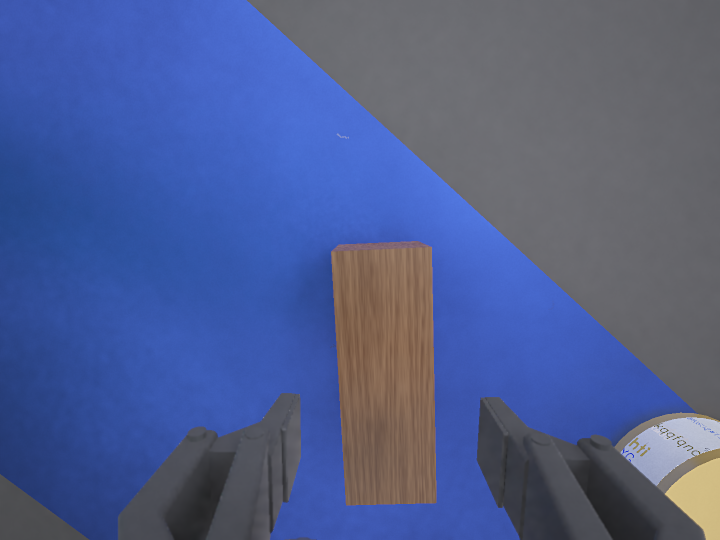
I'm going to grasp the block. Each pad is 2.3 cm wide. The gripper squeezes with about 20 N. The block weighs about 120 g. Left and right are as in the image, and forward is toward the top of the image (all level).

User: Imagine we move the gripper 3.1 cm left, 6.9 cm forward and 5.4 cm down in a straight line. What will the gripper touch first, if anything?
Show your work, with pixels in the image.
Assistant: Path of the gripper's tip: [389, 427] to [316, 219]
Height above the table: 7.8 cm to 2.4 cm
After 6.4 cm, a finger hits the block at [405, 299].
Answer: The block
